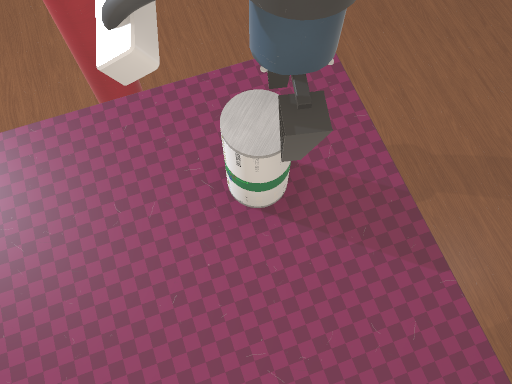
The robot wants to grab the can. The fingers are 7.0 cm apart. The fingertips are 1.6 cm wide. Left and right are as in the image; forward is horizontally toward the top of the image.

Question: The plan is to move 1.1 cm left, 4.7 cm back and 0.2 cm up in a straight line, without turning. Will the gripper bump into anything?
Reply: Yes
